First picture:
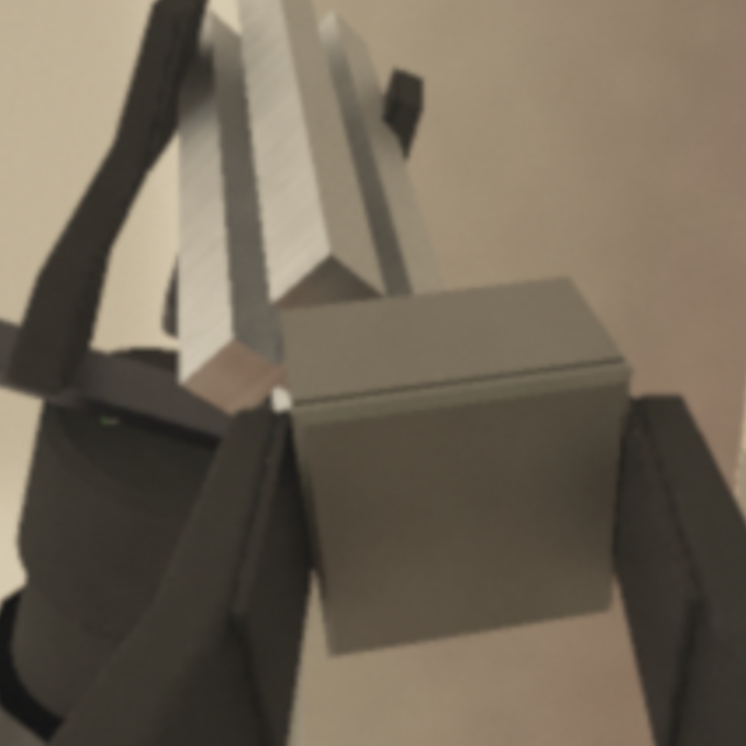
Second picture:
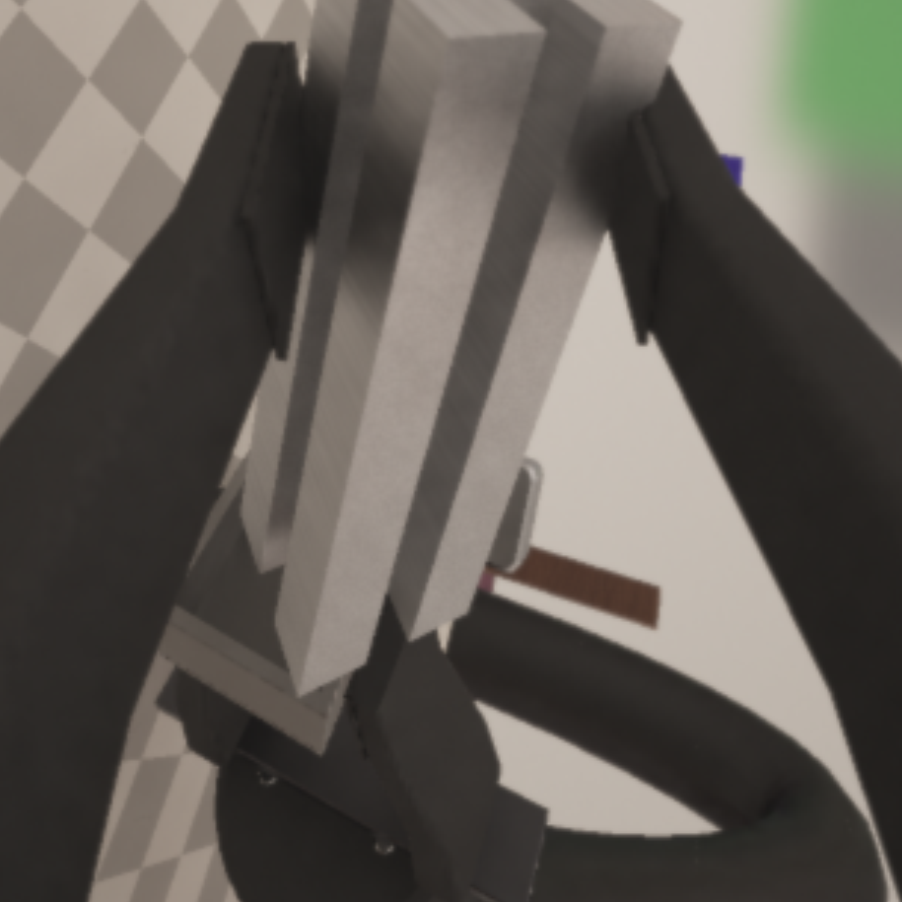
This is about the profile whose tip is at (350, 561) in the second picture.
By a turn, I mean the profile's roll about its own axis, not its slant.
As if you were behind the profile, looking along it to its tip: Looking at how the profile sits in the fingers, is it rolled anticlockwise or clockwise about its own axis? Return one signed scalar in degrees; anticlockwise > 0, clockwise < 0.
28
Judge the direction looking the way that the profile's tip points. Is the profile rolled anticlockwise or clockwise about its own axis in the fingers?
Anticlockwise
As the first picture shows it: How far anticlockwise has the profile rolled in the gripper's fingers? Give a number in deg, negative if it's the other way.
-28
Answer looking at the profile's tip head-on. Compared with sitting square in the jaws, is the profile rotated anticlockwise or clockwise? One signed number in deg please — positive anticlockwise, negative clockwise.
-28
